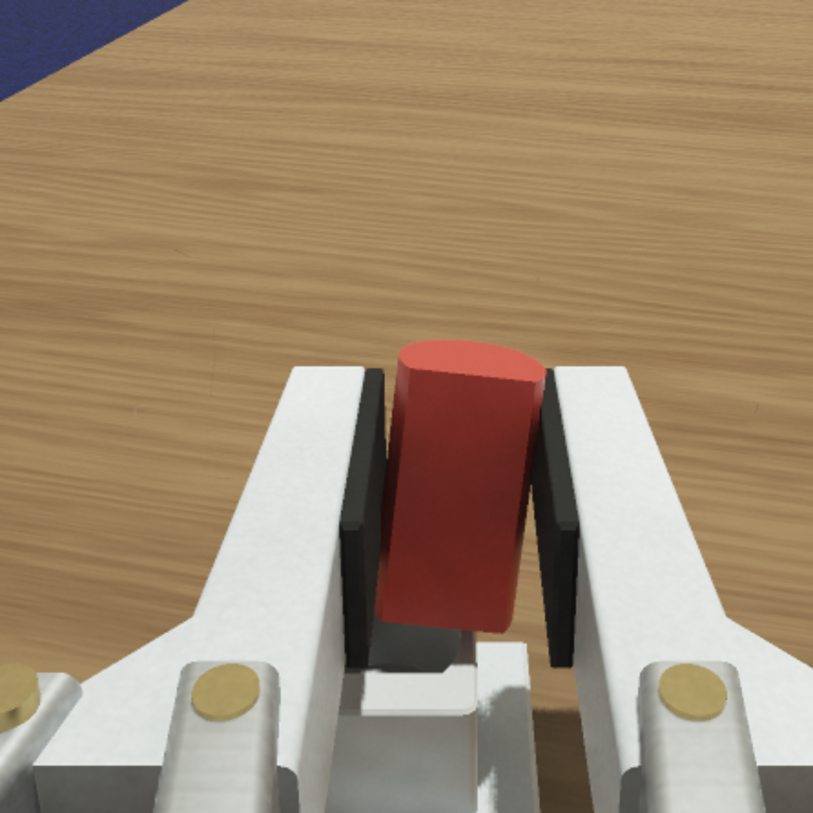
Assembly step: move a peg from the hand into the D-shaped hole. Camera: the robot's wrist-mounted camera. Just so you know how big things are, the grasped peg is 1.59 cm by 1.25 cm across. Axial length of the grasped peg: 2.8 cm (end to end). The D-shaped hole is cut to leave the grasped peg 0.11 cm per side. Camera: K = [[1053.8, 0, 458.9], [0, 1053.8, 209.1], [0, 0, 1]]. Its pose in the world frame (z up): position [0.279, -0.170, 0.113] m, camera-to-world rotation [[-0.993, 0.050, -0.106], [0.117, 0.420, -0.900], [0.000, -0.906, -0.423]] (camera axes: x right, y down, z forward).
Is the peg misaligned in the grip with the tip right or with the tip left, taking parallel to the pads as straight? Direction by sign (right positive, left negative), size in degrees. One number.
-7

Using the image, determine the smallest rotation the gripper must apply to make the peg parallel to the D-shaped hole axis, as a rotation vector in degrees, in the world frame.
[-10, 8, 1]

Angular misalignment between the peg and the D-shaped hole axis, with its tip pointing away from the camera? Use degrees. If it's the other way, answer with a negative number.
-11

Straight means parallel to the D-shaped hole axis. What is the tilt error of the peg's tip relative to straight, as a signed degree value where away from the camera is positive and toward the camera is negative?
-11°

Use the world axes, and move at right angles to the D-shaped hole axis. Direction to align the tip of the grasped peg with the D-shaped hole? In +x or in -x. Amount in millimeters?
+x, 7.0 mm

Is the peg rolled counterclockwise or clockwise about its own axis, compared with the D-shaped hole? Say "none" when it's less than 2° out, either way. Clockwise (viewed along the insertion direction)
none

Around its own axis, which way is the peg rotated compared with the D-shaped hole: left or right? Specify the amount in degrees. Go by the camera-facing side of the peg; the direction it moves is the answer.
0°

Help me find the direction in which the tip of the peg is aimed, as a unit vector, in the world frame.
[0.15, 0.26, -0.95]

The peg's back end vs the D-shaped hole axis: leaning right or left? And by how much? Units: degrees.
Right, 7°

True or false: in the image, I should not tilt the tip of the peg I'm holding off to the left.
True

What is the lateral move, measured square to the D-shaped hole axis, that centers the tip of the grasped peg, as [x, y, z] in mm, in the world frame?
[7.0, -0.3, 0.0]
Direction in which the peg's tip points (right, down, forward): [-0.12, 0.98, 0.16]
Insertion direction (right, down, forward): [0.00, 0.94, 0.34]
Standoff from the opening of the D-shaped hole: 3.8 mm
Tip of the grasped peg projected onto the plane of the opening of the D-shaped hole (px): (442, 632)
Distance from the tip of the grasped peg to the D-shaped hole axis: 7.0 mm
